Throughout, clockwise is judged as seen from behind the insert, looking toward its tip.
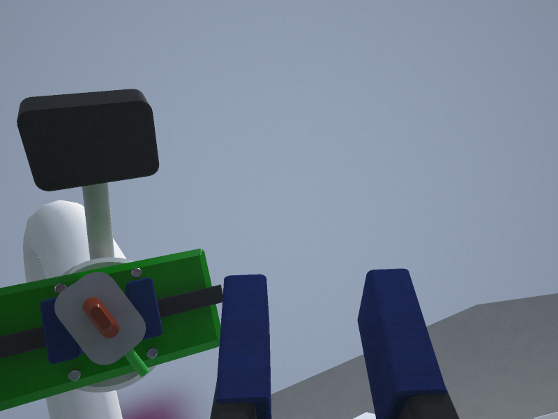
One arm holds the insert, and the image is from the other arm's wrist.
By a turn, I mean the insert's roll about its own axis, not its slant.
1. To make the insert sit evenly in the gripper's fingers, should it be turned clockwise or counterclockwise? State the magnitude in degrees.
25 deg counterclockwise
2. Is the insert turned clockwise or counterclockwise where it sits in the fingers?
Clockwise
